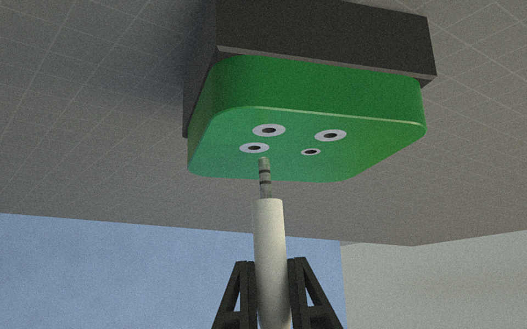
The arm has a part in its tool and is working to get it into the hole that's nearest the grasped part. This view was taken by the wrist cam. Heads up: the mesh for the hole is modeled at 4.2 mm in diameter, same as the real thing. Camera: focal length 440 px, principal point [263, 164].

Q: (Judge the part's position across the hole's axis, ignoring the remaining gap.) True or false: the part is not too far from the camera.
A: True
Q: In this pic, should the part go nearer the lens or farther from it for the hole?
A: Farther
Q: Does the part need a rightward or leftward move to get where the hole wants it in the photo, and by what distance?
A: Leftward, 3 mm
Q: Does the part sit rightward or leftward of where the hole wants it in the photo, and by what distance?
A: Rightward, 3 mm
